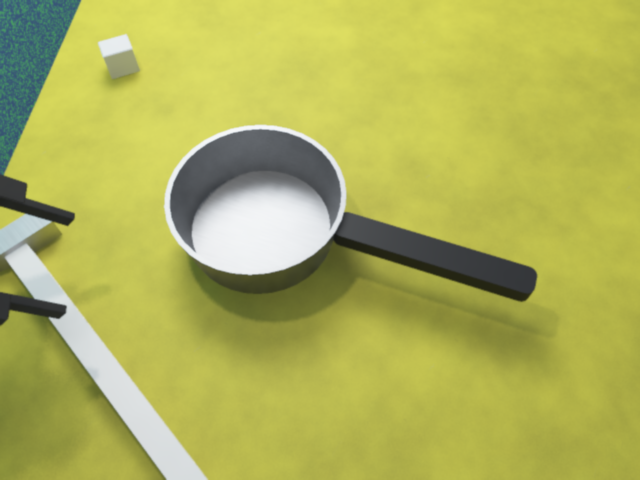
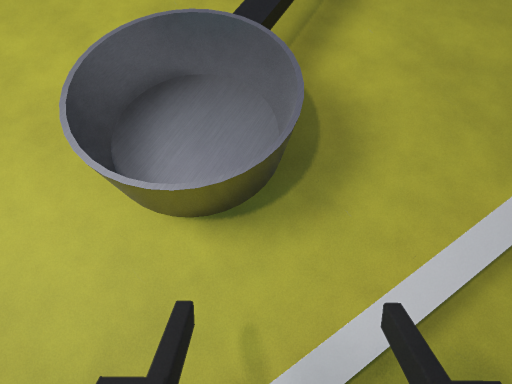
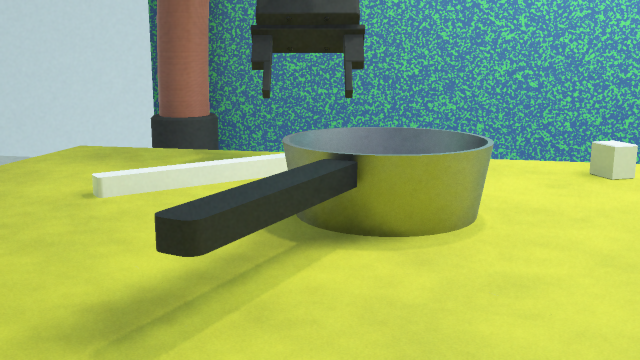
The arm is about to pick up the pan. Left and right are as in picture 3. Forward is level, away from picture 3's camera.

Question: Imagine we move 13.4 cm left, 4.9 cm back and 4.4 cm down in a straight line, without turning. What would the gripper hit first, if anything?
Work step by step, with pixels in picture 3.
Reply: Path of the gripper's tip: (307, 94) to (135, 155)
Height above the table: 7.0 cm to 2.6 cm
Nothing is in the way.
Answer: Nothing
